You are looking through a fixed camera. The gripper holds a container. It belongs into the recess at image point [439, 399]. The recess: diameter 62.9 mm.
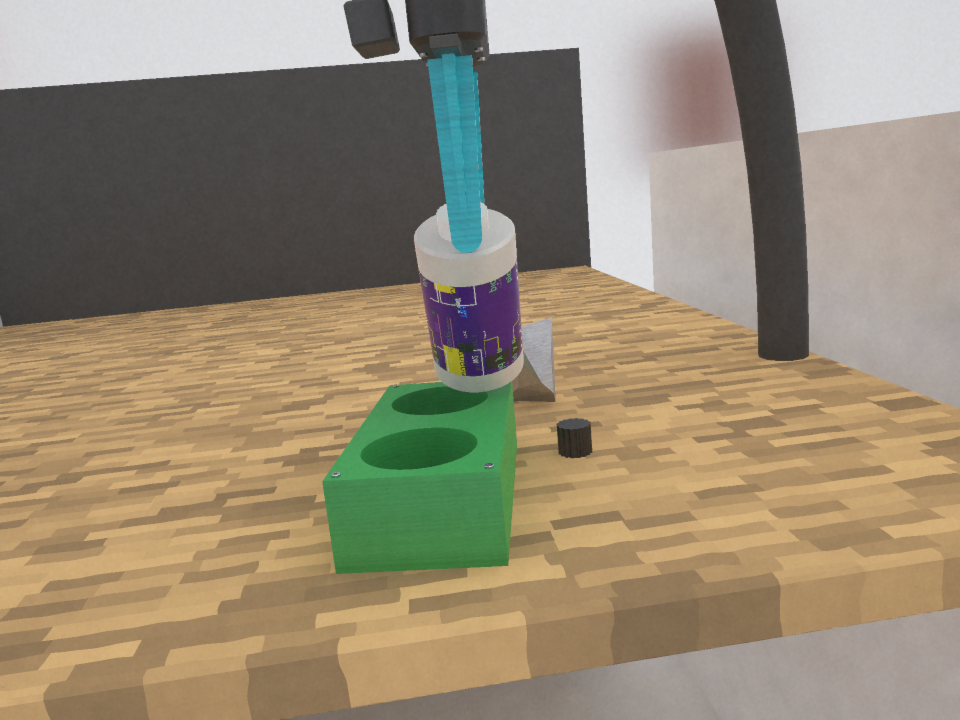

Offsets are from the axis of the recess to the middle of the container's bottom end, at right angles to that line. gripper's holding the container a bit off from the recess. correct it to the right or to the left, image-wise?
to the left
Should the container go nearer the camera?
Yes
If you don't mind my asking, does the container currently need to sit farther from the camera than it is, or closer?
closer
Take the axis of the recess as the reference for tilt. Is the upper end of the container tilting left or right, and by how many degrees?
Left, 2 degrees
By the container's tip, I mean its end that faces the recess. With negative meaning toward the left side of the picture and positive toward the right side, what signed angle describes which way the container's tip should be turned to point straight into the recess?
-2°
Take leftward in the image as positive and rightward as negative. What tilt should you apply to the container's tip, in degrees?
2°
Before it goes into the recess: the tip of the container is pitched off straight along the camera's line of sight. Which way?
Away from the lens
